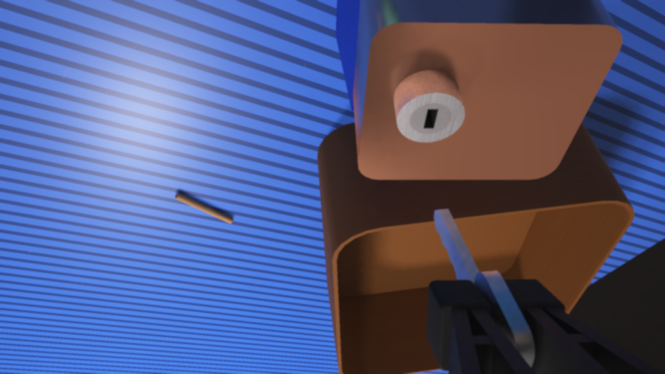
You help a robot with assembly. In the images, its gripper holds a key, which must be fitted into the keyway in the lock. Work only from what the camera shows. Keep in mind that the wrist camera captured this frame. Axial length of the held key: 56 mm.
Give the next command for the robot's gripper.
Tilt the key's tail end 10° to the left and 12° further from the camera, pivoting on its tip. Move the key 3.0 mm to the right and 1.0 mm nearer to the camera. Then guide it straight in.
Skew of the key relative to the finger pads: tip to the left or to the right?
left
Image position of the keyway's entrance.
[430, 118]
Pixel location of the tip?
[438, 213]
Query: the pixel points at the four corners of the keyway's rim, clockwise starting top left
[427, 109], [438, 109], [433, 128], [423, 128]
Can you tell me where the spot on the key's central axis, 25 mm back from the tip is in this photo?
[467, 275]
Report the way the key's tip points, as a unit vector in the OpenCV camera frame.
[-0.14, -0.60, 0.79]
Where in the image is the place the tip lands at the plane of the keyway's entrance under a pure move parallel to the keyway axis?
[422, 122]
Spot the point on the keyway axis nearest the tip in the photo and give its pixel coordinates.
[448, 209]
